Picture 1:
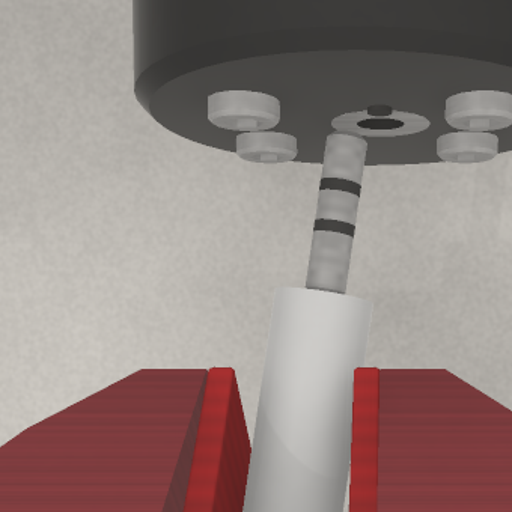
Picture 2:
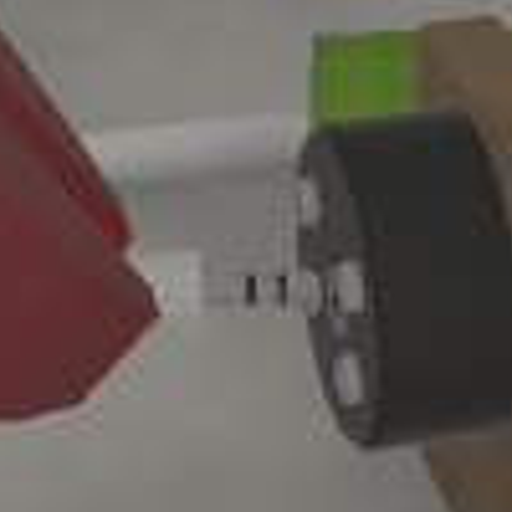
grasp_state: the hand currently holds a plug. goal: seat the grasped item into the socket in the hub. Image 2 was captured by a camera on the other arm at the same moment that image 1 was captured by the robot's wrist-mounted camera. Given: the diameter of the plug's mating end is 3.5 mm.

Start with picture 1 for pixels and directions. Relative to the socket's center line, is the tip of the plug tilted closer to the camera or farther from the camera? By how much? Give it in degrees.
Farther, 3 degrees
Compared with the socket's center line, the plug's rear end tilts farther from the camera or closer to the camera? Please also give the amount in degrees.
Closer, 3 degrees
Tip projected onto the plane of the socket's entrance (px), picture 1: [347, 123]
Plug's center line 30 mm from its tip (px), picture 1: [297, 480]
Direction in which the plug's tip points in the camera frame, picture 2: [1.00, -0.01, 0.02]
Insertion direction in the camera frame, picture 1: [0.00, -1.00, -0.07]
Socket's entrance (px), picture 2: [336, 300]
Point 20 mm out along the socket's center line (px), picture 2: [161, 324]
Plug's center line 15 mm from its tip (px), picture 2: [189, 289]
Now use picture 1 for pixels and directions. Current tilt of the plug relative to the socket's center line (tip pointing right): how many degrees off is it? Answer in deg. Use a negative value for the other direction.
8
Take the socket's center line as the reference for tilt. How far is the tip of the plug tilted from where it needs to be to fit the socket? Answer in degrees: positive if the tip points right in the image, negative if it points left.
+8°
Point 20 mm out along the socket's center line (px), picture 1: [380, 357]
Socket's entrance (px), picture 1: [380, 123]
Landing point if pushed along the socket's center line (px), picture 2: [330, 287]
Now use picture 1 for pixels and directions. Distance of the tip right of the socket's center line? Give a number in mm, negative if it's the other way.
-3
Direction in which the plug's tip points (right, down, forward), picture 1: [0.15, -0.99, -0.01]
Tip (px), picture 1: [347, 134]
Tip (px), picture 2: [322, 288]
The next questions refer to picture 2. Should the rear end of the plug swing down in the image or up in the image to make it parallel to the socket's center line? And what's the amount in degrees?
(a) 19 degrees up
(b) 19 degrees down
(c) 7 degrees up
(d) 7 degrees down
d
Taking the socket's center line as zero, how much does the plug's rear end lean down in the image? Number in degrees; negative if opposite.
-7
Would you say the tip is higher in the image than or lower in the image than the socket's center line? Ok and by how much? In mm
Higher, 2 mm
